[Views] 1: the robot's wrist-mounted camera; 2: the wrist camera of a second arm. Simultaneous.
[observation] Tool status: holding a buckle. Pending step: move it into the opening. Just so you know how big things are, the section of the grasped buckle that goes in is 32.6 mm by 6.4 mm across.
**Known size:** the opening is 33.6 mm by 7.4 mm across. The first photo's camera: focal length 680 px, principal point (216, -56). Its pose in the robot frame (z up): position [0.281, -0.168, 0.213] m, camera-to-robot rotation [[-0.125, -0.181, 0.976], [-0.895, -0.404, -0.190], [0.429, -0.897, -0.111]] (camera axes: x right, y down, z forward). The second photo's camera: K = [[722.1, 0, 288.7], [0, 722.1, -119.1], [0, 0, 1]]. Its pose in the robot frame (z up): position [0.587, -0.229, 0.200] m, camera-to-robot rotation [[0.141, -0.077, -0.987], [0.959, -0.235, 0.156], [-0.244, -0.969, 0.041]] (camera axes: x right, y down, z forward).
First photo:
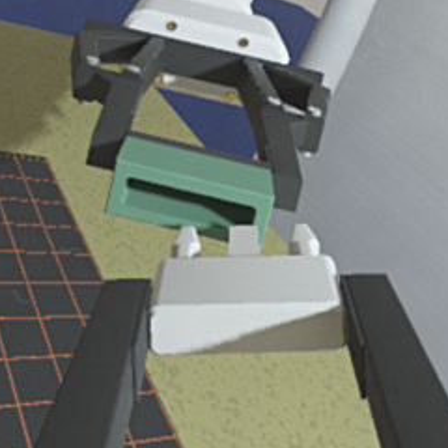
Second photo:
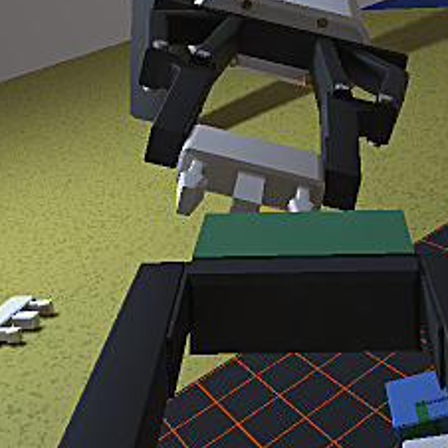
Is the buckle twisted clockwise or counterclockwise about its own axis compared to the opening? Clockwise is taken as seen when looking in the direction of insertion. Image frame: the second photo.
counterclockwise
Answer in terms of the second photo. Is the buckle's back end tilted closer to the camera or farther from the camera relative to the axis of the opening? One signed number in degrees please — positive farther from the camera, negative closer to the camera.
0
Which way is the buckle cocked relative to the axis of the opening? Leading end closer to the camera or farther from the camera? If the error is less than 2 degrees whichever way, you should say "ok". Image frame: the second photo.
ok
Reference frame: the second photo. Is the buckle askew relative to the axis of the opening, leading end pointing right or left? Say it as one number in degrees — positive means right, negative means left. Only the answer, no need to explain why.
0
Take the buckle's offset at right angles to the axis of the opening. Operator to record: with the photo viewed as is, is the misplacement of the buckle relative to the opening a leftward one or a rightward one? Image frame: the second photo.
Leftward
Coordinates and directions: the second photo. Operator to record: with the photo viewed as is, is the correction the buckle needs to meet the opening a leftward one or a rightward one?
Rightward
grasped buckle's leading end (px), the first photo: (243, 238)
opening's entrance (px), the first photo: (188, 205)
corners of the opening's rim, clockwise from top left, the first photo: (126, 175), (257, 207), (250, 235), (120, 203)
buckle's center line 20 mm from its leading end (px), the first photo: (245, 287)
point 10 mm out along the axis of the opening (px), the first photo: (186, 224)
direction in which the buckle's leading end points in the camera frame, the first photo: [0.02, -0.06, 1.00]
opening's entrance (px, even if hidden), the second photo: (304, 244)
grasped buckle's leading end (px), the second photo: (243, 215)
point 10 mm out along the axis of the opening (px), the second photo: (305, 221)
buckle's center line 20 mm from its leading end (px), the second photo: (250, 177)
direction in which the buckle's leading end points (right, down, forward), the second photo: [-0.03, 0.01, -1.00]
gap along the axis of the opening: 12 mm
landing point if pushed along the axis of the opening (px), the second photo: (237, 242)
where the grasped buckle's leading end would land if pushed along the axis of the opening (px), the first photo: (243, 215)
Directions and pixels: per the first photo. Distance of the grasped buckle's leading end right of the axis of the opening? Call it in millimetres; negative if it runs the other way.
14
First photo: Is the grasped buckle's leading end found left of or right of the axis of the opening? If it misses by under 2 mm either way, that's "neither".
right
